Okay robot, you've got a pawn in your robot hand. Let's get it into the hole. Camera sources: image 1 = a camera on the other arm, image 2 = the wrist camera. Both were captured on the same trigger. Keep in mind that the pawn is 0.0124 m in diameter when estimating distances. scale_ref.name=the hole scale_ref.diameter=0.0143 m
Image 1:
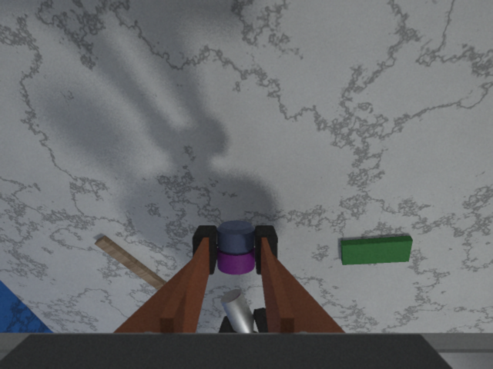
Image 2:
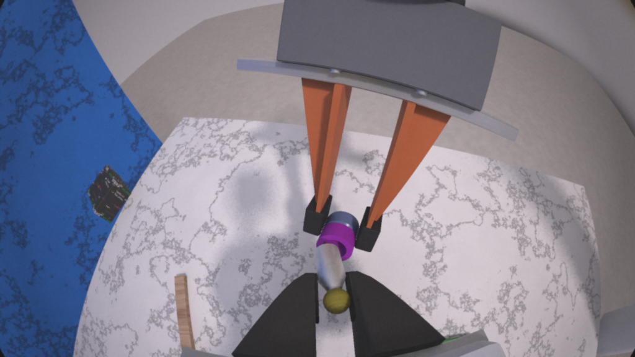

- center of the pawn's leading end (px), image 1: [230, 295]
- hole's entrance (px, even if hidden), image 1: [236, 265]
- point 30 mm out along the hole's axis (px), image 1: [236, 314]
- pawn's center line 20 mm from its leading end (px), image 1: [246, 328]
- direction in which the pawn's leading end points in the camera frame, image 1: [-0.41, -0.91, -0.06]
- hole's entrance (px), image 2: [334, 248]
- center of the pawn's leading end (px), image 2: [326, 251]
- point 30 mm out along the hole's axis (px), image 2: [317, 292]
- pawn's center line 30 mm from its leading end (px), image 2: [337, 303]
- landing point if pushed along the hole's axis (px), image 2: [332, 235]
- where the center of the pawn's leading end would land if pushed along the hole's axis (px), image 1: [230, 274]

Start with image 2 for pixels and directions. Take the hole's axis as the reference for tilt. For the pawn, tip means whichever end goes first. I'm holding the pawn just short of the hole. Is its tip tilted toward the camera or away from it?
Away from the camera.

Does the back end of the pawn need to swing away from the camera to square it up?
Yes

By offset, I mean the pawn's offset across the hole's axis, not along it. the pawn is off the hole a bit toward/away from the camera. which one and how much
toward, 9.6 mm

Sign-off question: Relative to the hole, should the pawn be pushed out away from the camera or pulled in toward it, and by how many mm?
Out away from the camera, 9.6 mm

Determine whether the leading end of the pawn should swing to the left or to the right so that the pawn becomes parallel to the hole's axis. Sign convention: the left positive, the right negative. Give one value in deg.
-24

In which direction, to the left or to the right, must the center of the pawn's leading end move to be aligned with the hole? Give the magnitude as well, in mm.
right, 3.2 mm
